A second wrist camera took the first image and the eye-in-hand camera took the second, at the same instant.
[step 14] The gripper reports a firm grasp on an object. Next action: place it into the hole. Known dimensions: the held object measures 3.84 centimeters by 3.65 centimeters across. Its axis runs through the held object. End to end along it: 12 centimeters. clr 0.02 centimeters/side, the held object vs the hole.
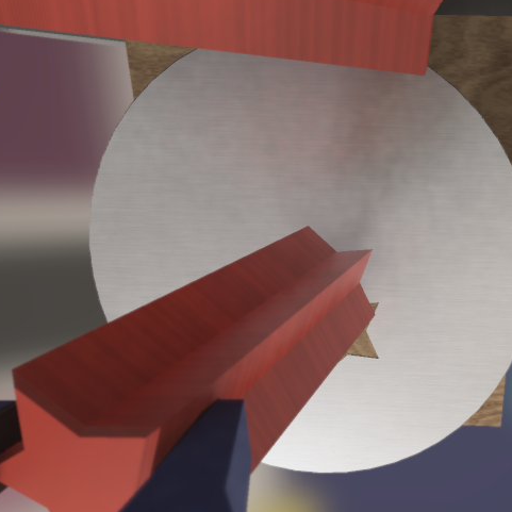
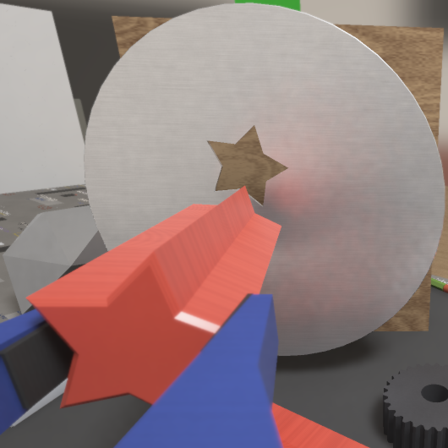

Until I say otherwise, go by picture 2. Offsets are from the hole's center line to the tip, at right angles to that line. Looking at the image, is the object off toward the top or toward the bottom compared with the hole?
It's off toward the bottom of the image.
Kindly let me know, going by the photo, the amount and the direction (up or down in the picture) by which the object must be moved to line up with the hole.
Up, 24.6 mm
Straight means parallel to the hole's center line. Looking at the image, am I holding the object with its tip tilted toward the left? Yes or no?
Yes
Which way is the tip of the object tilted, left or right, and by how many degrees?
Left, 9 degrees
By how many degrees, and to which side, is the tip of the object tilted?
9° to the left
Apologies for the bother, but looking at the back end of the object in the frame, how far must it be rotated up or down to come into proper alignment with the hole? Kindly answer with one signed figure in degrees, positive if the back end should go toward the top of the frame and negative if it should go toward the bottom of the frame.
-4°
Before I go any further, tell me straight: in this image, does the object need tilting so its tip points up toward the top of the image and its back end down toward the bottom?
Yes
